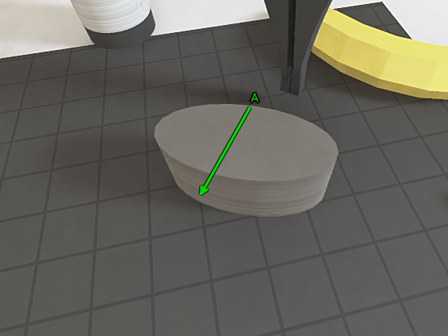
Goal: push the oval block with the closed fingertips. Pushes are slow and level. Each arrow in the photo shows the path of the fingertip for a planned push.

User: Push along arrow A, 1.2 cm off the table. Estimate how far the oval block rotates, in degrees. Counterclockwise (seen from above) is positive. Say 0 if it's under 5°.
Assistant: 51

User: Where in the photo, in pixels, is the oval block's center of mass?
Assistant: (245, 161)

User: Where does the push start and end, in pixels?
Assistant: From (249, 107) to (201, 193)
